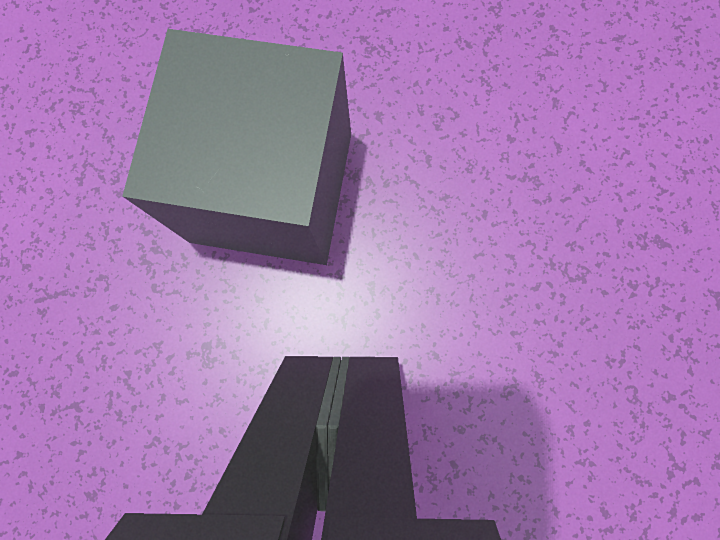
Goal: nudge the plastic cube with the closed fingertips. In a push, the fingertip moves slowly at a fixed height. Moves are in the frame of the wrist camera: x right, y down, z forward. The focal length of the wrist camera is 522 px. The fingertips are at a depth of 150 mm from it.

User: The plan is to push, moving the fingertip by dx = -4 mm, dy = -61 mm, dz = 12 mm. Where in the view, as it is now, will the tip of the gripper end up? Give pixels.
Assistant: (331, 181)

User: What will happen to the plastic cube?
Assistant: It slides, and turns counterclockwise by about 30° (seen from above).
